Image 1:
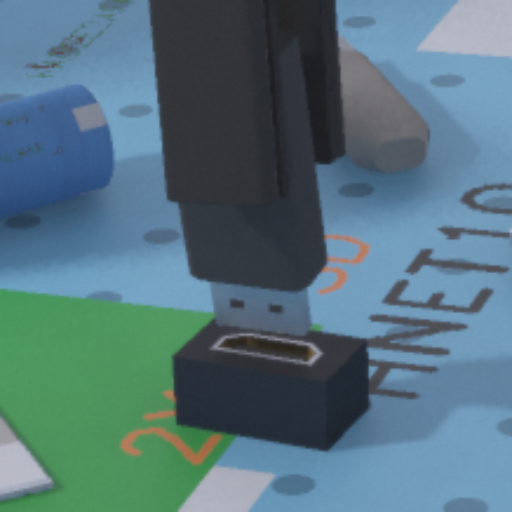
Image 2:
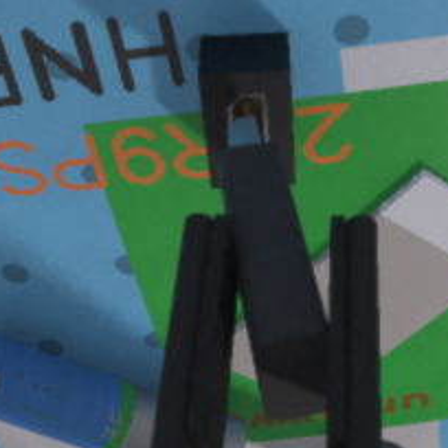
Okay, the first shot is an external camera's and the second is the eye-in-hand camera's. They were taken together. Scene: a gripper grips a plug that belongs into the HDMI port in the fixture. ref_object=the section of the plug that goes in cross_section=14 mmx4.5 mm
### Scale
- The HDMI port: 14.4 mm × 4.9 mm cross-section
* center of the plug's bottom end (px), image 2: [243, 149]
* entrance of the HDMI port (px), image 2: [248, 132]
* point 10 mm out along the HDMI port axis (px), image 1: [267, 284]
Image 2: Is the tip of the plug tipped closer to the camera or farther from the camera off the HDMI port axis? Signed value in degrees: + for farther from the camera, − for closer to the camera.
-1
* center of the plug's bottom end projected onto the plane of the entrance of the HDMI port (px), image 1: [267, 344]
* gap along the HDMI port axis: 3.3 mm
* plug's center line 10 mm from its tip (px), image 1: [258, 264]
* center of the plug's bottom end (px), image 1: [266, 323]
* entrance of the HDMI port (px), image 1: [269, 347]
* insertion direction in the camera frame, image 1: [0.09, 0.85, 0.51]
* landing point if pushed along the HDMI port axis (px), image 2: [243, 136]
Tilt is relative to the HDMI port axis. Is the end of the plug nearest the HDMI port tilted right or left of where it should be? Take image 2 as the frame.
left
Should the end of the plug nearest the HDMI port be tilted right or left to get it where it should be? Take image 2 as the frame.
right
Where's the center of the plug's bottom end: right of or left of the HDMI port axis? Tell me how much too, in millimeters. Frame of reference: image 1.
0.3 mm left
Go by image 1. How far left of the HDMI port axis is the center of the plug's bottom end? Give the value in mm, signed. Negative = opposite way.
0.3
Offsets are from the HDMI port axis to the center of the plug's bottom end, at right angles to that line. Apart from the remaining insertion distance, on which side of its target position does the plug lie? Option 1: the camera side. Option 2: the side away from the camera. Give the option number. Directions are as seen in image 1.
2
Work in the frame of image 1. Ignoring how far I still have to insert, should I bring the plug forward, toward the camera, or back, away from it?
I should bring it forward.
